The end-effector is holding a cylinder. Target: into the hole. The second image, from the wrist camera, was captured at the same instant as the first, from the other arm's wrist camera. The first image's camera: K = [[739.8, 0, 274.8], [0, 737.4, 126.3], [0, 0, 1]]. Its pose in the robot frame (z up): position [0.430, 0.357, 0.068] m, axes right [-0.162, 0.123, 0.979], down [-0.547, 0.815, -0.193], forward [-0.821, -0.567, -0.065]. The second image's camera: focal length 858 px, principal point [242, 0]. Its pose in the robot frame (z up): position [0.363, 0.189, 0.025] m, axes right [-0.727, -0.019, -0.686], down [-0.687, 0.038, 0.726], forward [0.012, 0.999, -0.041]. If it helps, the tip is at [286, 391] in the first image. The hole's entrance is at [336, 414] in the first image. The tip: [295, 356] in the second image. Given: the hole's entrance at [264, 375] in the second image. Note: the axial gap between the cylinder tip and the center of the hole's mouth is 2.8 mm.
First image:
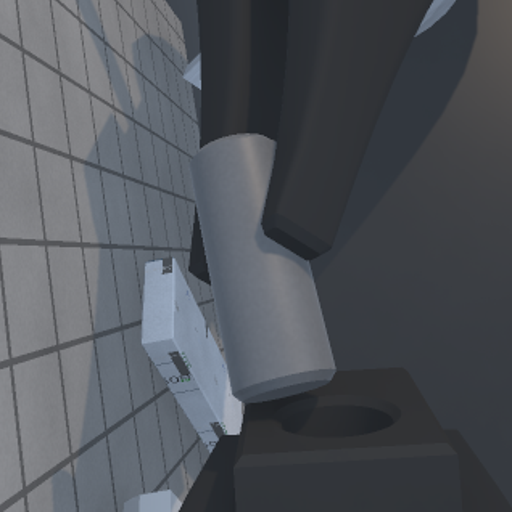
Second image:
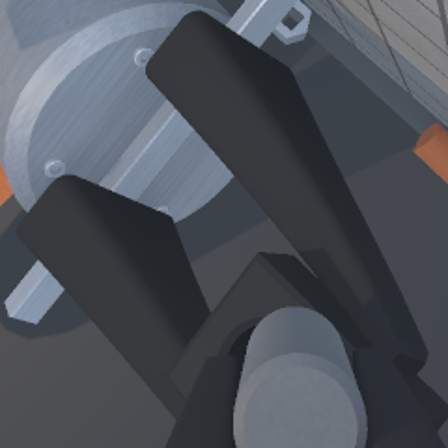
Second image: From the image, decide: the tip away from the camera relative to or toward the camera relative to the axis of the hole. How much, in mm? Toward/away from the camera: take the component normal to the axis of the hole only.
7.2 mm toward

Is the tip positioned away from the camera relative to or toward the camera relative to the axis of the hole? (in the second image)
toward

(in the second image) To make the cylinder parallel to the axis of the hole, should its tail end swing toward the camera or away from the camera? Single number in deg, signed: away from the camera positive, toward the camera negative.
21

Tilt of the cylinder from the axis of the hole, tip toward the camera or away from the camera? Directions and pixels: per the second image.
away

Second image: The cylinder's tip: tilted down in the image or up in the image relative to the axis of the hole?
up
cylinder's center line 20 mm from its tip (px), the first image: [257, 261]
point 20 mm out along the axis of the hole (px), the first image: [326, 272]
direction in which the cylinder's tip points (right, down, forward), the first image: [0.22, 0.88, -0.43]
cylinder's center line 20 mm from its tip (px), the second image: [297, 386]
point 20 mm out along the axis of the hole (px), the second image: [207, 387]
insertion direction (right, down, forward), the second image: [0.43, 0.29, 0.85]
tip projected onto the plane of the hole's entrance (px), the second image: [302, 355]
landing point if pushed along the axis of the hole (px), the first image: [287, 411]

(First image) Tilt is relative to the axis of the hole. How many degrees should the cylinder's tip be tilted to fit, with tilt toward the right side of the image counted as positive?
-10°

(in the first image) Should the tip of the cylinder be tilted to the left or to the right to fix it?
The tip should be tilted to the left.
